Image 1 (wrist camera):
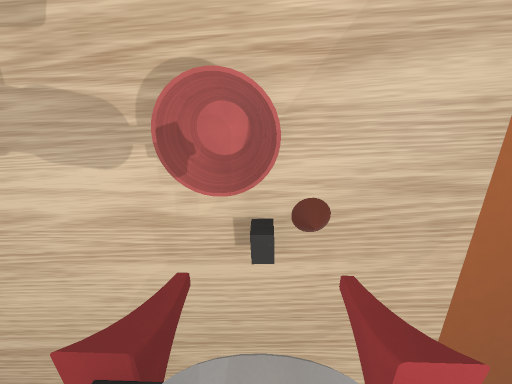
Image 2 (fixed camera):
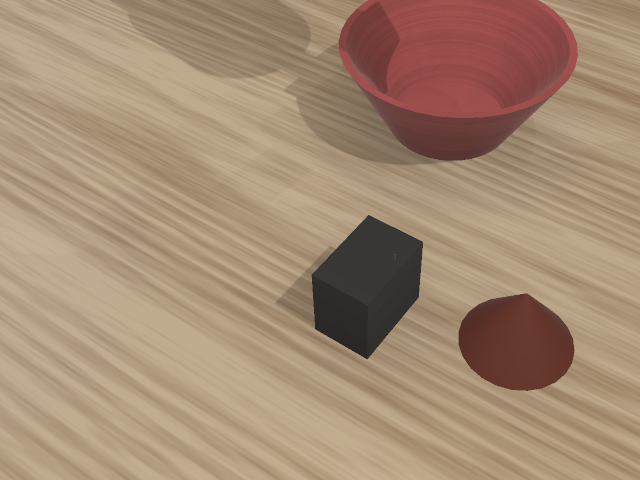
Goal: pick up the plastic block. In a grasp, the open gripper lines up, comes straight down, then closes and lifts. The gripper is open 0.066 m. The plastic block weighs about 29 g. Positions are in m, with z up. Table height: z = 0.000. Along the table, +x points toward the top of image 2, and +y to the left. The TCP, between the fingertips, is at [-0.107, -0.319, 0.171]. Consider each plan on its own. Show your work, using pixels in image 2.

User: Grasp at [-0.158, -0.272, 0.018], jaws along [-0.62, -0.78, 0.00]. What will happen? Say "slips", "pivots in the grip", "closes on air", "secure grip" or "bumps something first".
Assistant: Open fingertips: [320, 222] and [455, 296]
Their height above the table: 0.018 m
Way in: clear.
The fingers overlap it by 0.016 m from their tips.
Width at the pads: 0.025 m
Once gripped, the pads press on it head-on.
Weight: about 29 g
Center of mass: [367, 286], 0.016 m horizontally from the middle of where it's gripped
The pads can hold that.
Answer: secure grip

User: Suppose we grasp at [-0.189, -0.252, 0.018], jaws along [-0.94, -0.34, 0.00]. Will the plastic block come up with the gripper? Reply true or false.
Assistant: Open fingertips: [306, 259] and [369, 391]
Their height above the table: 0.018 m
Way in: clear.
The fingers overlap it by 0.016 m from their tips.
They meet a corner or a slope.
That's too steep for friction to hold.
Answer: false

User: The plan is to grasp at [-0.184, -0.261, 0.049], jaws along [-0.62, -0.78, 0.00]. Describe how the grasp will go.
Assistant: Open fingertips: [288, 216] and [439, 300]
Their height above the table: 0.049 m
Way in: clear.
Between the pads: nothing. They close 0.015 m short of it.
Answer: The fingers miss it, and close on air.

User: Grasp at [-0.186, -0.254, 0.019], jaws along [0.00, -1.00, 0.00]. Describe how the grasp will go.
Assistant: Open fingertips: [253, 313] and [428, 310]
Their height above the table: 0.019 m
Way in: clear.
The fingers overlap it by 0.015 m from their tips.
They meet a corner or a slope.
That's too steep for friction to hold.
Answer: It slips out as the fingers close.
